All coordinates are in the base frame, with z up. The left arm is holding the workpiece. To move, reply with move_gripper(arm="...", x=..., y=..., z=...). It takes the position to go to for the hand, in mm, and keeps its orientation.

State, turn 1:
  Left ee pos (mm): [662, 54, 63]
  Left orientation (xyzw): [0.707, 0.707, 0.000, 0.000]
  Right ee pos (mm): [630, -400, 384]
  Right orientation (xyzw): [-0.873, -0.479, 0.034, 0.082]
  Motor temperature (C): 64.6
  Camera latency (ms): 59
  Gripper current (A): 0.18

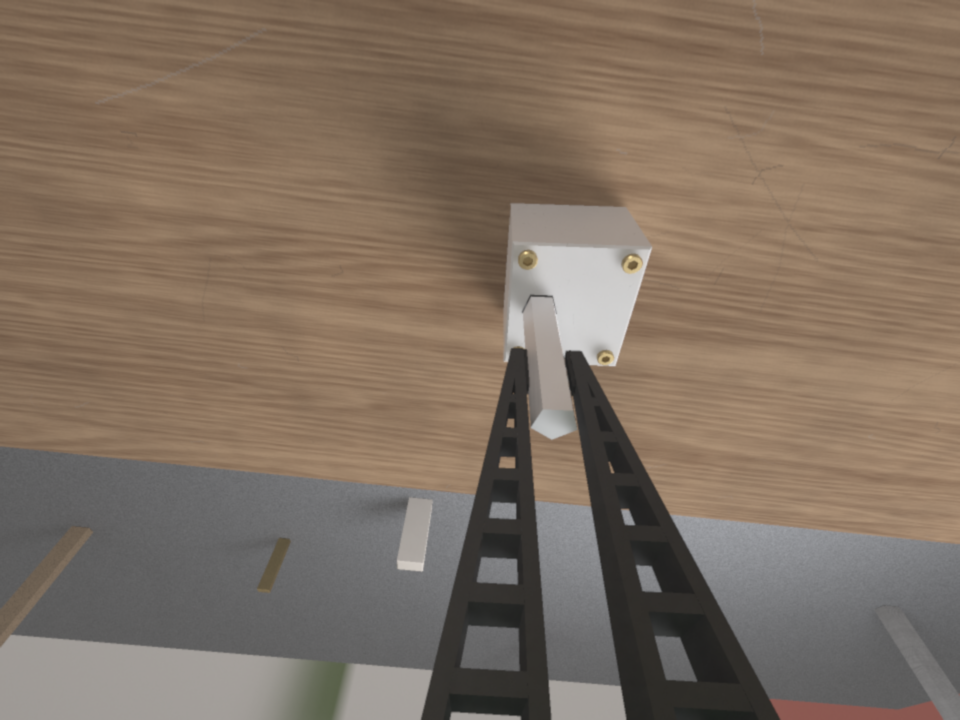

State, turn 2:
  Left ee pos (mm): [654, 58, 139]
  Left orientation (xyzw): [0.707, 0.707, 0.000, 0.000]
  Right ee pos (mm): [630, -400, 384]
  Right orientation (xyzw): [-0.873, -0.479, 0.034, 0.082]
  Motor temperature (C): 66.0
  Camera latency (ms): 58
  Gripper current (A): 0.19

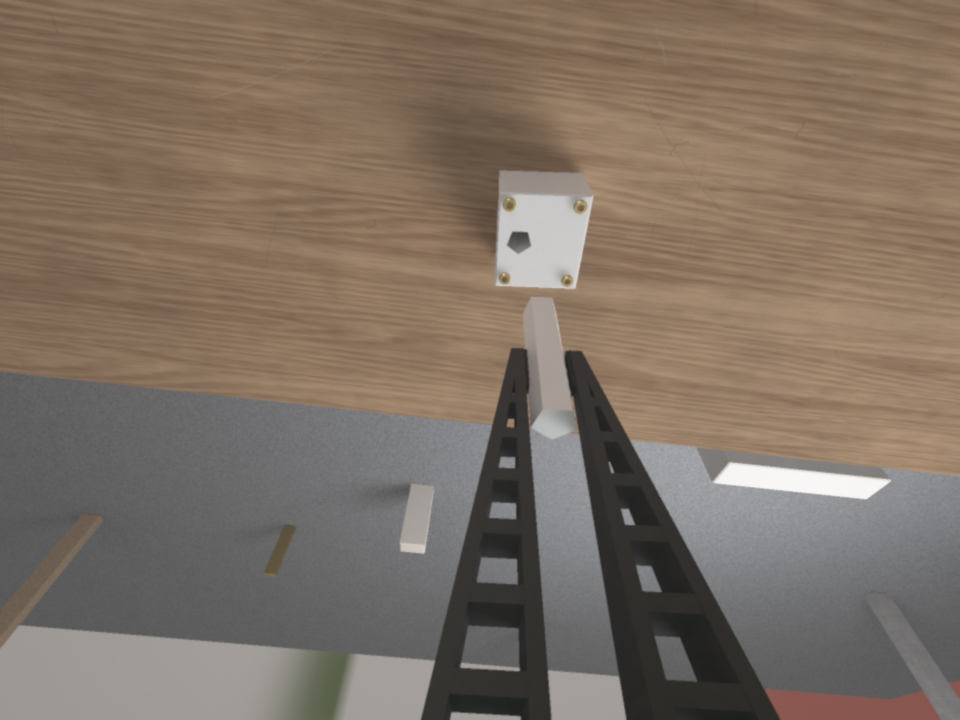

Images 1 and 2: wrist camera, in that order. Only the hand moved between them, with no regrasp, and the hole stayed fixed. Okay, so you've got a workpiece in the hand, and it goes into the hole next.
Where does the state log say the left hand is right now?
[654, 58, 139]
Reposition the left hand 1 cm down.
move_gripper(arm="left", x=654, y=58, z=129)
